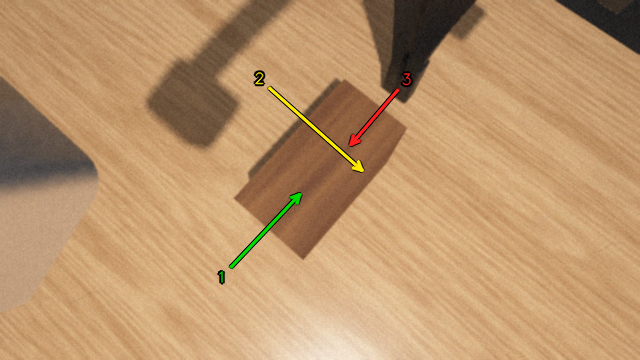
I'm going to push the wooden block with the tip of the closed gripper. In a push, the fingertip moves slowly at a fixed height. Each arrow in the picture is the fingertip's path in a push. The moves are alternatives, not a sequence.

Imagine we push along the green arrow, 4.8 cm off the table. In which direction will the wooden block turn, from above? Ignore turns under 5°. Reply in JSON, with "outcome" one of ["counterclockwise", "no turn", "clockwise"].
{"outcome": "no turn"}

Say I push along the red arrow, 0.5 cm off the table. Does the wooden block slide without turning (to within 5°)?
Yes
